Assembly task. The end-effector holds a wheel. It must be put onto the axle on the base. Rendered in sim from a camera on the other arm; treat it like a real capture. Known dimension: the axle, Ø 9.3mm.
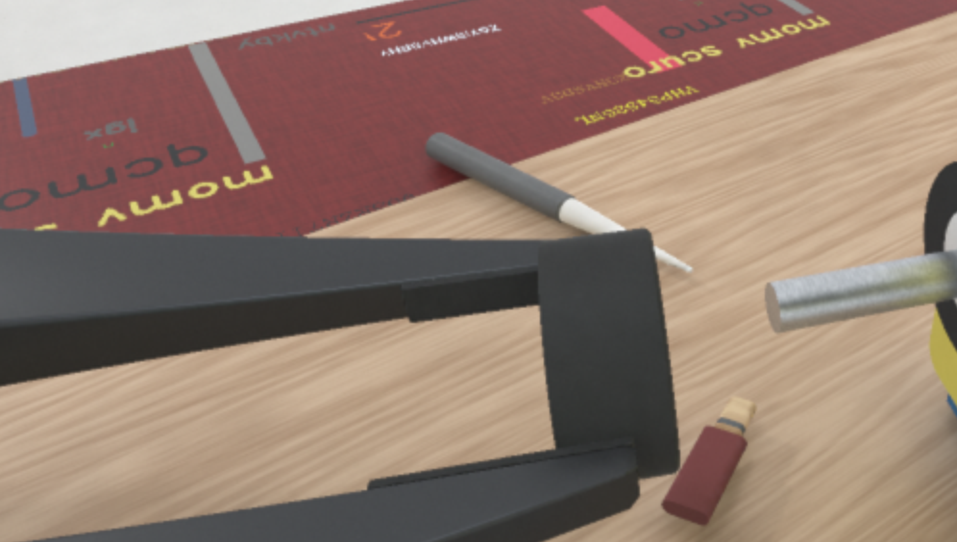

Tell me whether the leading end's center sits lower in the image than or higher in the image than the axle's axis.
lower

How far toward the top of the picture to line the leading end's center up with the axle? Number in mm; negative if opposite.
3

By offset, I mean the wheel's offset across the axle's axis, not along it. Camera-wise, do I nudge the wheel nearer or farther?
nearer

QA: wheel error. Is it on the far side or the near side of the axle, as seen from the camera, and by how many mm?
Far side, 3 mm

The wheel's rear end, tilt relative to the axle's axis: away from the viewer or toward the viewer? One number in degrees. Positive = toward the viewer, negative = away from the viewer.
-7

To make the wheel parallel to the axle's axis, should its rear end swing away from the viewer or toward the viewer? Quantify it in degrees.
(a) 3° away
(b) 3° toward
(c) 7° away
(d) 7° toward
d

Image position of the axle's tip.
(772, 307)

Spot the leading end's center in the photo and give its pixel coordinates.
(664, 347)

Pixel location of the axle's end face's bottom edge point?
(777, 333)

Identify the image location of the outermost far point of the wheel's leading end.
(661, 347)

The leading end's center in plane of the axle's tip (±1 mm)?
no

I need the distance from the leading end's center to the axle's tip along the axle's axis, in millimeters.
20 mm

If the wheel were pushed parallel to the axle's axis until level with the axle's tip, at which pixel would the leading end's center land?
(772, 326)

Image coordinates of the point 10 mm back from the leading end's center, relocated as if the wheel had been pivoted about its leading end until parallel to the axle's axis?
(607, 358)

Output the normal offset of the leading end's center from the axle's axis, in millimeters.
4 mm
